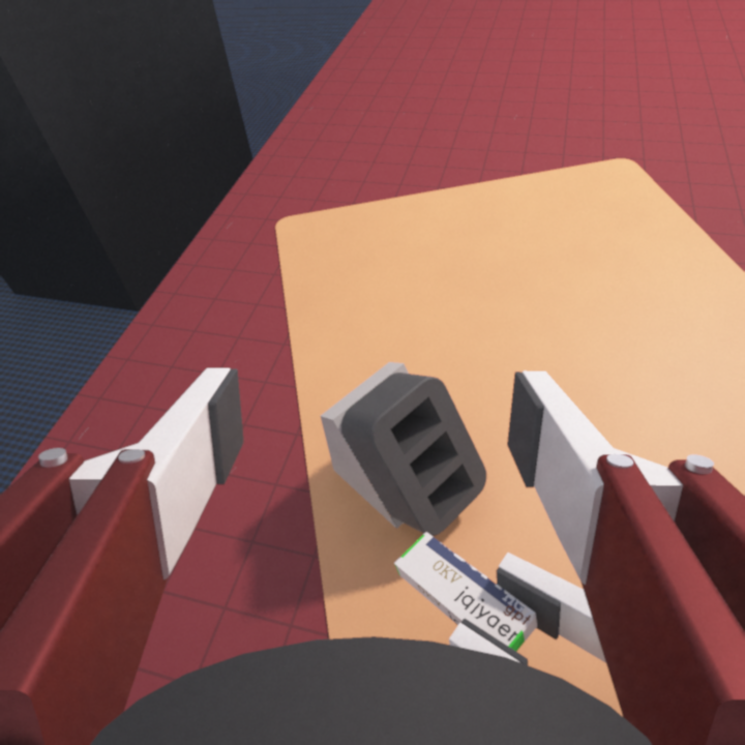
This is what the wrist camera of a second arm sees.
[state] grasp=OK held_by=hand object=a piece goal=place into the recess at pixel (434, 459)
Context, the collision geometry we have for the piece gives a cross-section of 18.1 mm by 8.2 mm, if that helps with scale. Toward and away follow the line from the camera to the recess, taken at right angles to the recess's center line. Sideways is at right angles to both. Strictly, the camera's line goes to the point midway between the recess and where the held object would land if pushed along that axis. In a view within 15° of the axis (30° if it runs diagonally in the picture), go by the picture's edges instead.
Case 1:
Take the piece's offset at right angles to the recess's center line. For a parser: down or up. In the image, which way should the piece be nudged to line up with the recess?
up
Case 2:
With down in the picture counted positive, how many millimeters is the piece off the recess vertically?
39.1 mm
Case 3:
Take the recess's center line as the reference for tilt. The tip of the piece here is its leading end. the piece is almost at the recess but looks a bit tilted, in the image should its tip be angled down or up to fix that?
its tip should be angled down.
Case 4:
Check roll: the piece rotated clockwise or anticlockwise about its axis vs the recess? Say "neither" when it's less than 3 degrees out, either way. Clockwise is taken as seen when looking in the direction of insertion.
neither
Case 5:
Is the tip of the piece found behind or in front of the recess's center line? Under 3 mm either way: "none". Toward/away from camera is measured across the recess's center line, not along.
in front
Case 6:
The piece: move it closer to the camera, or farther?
Farther
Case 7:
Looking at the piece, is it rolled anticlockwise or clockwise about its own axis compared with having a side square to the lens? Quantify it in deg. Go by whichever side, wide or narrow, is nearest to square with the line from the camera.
clockwise, 18 degrees
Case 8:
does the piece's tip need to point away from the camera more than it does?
yes
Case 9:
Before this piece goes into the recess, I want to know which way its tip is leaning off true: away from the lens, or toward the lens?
Toward the lens
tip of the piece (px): [411, 552]
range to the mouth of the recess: 25.4 cm
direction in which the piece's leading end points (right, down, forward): [-0.65, -0.34, 0.69]
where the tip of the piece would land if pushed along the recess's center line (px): [387, 538]
